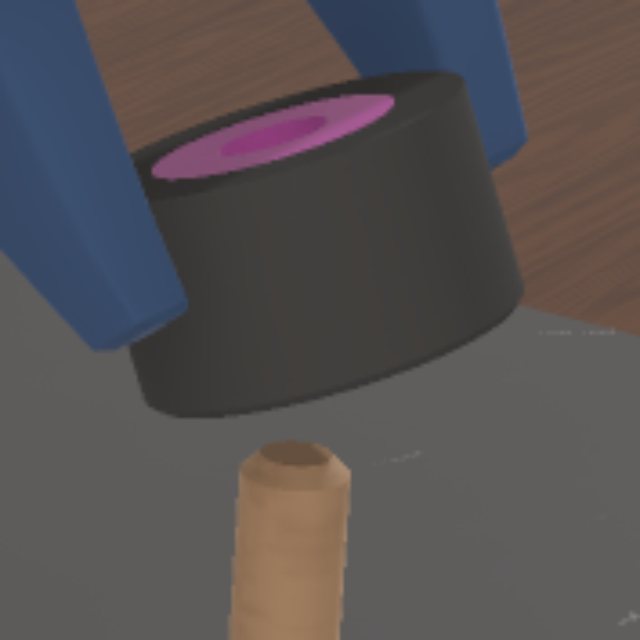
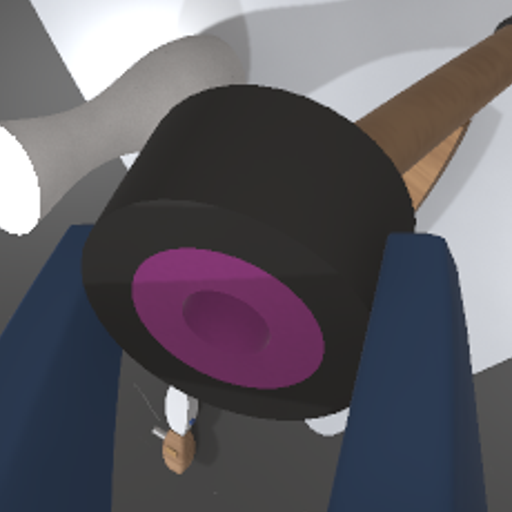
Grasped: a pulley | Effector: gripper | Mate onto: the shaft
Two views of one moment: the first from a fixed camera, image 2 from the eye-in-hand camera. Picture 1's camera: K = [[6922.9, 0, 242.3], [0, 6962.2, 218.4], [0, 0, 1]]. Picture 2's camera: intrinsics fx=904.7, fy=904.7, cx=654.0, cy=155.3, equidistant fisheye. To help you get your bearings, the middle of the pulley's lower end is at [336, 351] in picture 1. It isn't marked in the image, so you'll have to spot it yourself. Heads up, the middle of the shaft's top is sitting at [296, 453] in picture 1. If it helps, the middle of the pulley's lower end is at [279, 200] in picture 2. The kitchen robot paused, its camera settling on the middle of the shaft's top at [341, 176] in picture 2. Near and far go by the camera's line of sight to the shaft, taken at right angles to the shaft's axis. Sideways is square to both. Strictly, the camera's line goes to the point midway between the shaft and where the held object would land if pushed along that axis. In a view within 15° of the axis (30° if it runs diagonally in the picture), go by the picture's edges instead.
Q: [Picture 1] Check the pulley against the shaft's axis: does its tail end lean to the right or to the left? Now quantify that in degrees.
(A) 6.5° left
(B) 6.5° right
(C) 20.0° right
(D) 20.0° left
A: D
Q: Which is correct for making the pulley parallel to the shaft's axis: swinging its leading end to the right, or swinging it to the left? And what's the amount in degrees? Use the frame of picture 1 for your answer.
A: left, 20.0°
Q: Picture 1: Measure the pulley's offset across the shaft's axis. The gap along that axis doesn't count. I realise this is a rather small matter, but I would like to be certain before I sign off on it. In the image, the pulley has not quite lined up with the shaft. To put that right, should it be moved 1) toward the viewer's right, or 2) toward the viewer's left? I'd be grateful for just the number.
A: 2
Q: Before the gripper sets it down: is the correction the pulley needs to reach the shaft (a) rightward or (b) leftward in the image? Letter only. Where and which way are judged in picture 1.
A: b
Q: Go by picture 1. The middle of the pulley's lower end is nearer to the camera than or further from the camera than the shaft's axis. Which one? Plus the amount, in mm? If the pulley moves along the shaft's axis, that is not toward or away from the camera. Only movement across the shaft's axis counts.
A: further, 3 mm
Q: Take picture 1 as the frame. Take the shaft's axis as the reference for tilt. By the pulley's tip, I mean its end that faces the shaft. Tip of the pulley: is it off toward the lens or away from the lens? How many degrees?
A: Toward the lens, 6.5°
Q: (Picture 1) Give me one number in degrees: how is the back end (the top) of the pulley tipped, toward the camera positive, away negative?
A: -6.5°
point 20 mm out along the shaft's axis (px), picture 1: [311, 220]
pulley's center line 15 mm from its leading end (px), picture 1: [285, 177]
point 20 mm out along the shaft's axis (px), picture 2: [249, 248]
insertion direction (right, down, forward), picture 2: [0.18, -0.34, 0.92]
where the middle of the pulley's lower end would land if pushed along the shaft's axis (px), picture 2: [314, 174]
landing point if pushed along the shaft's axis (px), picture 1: [330, 444]
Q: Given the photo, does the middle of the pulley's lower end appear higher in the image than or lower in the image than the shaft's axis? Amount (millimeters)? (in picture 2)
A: higher, 2 mm
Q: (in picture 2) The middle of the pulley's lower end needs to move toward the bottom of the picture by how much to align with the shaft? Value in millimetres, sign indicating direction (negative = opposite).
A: 2
